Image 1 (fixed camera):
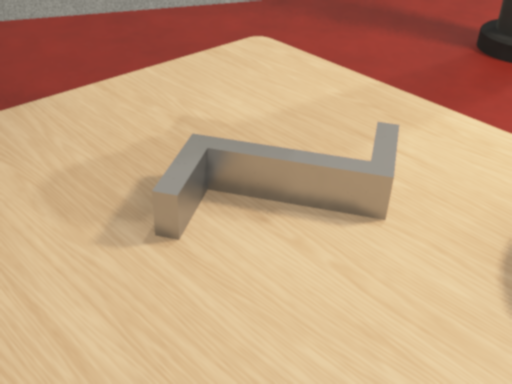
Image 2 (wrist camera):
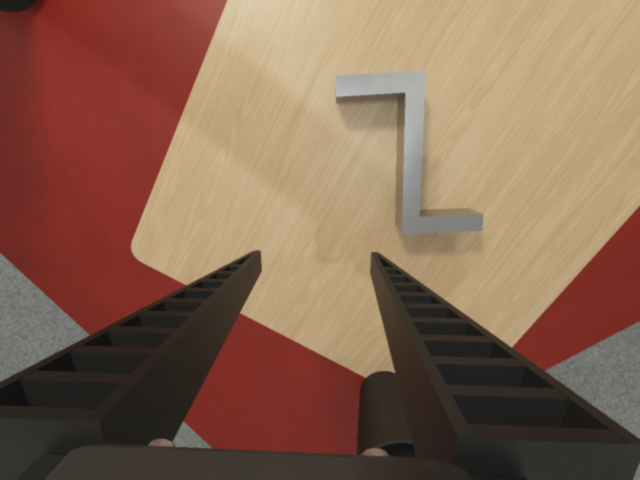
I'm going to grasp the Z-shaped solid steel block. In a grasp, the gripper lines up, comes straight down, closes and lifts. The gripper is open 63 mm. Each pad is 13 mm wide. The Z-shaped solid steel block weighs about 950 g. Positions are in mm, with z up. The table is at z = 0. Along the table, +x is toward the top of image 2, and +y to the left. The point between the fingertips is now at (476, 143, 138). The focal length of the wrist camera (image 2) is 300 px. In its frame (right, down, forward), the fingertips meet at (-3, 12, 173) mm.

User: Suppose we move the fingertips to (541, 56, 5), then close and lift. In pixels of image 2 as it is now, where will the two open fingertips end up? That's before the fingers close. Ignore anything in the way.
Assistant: (382, 146) and (450, 146)

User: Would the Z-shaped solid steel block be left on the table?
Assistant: No.

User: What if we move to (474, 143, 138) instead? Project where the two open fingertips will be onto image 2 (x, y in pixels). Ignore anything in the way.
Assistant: (261, 263) and (370, 265)

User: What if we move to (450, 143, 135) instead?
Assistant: (265, 298) and (367, 300)
